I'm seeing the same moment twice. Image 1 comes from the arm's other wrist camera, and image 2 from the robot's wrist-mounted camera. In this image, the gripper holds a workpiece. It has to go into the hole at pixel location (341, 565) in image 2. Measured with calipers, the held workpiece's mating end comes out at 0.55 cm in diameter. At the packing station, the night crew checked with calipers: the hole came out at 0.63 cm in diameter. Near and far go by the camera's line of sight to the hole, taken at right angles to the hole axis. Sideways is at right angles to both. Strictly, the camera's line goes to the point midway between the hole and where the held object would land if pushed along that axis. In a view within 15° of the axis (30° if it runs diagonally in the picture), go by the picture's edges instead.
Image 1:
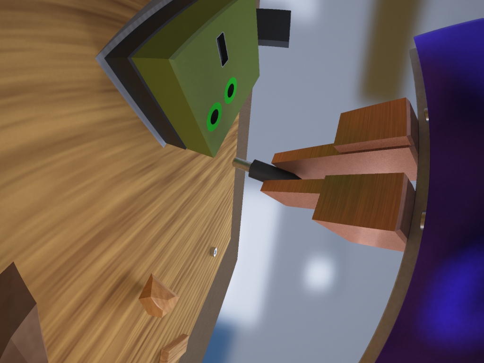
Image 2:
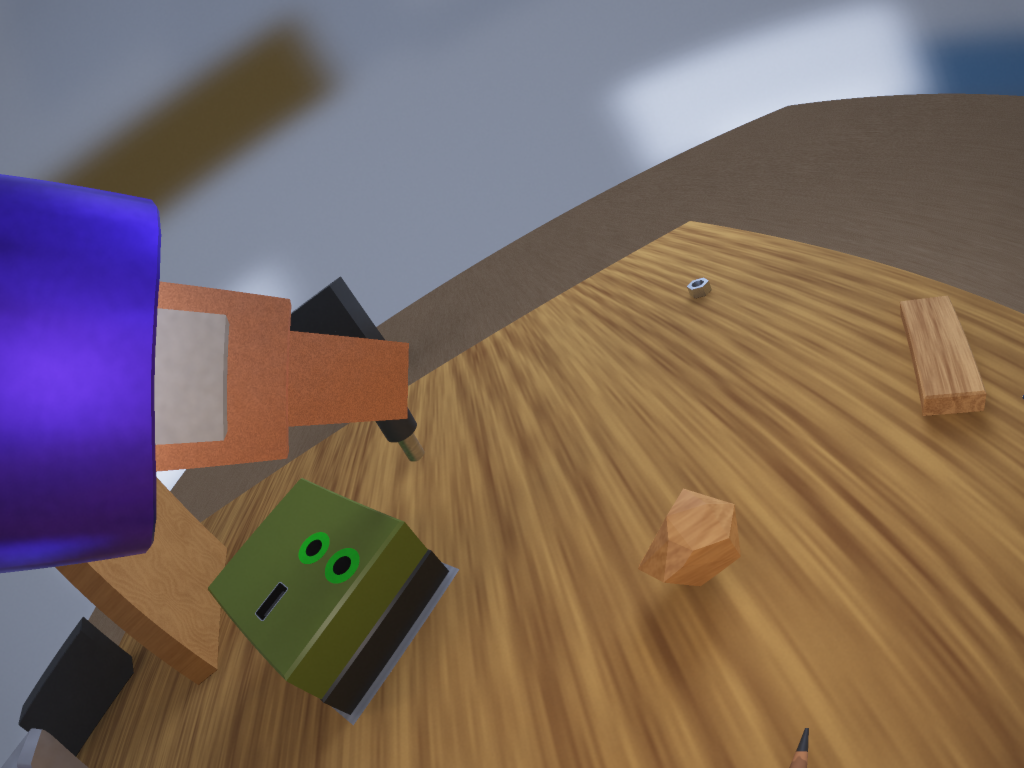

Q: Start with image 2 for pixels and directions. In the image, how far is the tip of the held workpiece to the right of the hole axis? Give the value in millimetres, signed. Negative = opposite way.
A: 37.6

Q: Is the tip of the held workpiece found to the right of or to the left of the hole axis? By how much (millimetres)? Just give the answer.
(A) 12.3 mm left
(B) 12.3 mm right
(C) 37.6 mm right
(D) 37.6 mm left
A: C

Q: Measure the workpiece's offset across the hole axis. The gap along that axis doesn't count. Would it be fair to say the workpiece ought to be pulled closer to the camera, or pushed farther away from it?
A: pulled

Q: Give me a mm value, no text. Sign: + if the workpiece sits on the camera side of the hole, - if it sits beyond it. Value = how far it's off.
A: -14.2

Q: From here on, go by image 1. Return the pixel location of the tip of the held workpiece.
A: [233, 161]

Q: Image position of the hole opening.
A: [214, 116]

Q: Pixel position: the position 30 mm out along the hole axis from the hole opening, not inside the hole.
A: [290, 139]

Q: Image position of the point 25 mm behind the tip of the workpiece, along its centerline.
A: [276, 177]

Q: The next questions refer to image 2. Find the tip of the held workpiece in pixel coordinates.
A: [417, 456]

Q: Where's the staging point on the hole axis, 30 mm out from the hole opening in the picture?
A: [273, 495]

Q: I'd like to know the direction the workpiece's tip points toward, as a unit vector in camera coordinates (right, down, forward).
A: [0.31, 0.78, 0.54]

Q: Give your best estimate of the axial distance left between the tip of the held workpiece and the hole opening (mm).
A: 1.9 mm

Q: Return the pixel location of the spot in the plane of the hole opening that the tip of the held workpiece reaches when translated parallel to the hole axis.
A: [420, 461]

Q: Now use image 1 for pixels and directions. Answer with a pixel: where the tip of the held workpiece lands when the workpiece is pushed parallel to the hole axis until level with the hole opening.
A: [230, 160]

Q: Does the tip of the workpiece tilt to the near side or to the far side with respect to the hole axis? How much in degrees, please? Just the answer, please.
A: near side, 1.1 degrees
